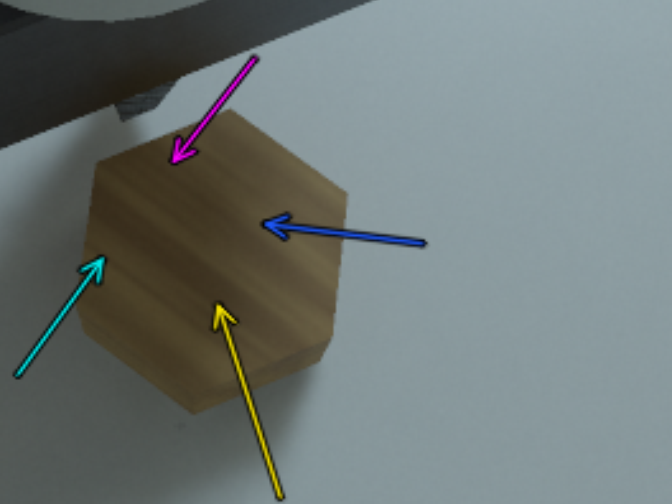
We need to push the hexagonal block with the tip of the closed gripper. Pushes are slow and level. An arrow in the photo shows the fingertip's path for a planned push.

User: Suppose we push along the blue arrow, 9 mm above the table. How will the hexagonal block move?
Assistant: It slides, and turns counterclockwise by about 25° (seen from above).
